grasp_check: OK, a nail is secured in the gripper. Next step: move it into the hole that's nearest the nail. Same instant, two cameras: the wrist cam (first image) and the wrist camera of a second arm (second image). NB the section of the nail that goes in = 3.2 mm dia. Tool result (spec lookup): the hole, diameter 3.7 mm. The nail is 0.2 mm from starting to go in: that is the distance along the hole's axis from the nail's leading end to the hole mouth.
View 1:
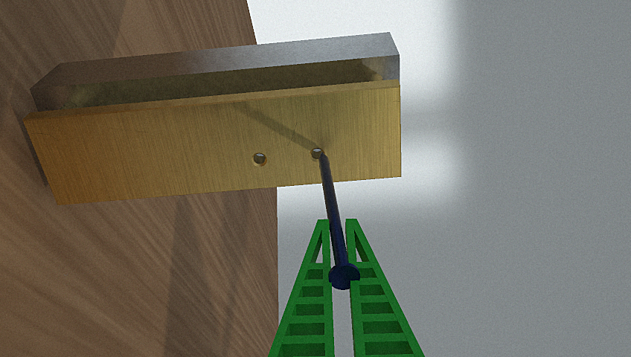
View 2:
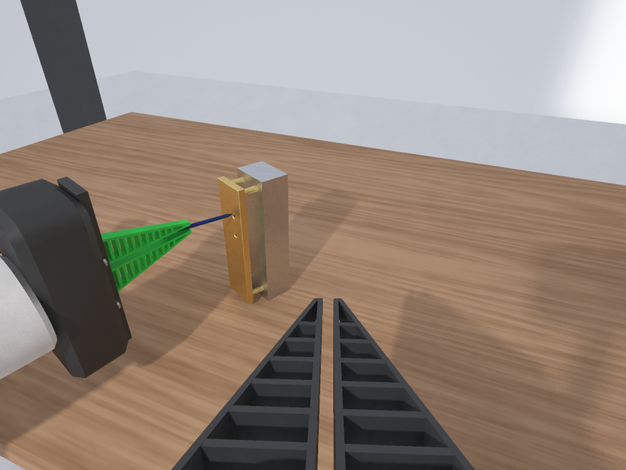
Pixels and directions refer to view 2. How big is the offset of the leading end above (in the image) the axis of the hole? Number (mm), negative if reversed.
1.8
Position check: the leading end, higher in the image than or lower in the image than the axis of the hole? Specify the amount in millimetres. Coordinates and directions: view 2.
Higher, 1.8 mm
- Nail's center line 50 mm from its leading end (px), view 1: (340,256)
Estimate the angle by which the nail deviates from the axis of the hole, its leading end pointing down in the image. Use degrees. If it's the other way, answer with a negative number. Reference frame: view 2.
3.1
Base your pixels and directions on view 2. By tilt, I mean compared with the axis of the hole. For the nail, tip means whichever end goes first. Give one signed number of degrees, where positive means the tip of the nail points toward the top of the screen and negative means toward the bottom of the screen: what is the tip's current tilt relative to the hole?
-3.1
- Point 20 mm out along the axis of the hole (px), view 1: (317,189)
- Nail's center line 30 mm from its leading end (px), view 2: (197,223)
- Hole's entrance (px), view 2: (233,216)
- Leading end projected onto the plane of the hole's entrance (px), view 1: (322,152)
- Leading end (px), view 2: (232,214)
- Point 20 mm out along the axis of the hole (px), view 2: (211,224)
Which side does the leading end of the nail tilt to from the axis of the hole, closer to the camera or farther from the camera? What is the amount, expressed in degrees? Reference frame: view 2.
Farther, 2.3°
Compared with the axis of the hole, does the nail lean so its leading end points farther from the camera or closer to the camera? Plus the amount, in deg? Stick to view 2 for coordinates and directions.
Farther, 2.3°
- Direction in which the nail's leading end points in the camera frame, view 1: [-0.07, -0.52, 0.85]
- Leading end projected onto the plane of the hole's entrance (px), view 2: (232,213)
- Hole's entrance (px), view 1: (317,154)
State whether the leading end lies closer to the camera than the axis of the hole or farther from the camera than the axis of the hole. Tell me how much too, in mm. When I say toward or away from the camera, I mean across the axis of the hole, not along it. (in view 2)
Closer, 0.3 mm
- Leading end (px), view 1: (322,152)
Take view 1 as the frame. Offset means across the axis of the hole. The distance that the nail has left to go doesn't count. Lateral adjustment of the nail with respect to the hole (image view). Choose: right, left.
Left
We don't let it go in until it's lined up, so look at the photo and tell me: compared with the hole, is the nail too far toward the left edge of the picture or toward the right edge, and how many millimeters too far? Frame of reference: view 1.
Toward the right edge, 1.6 mm
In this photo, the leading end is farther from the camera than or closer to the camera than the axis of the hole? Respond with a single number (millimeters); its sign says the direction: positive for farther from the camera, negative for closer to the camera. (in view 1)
-0.8
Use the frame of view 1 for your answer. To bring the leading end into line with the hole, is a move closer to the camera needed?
No
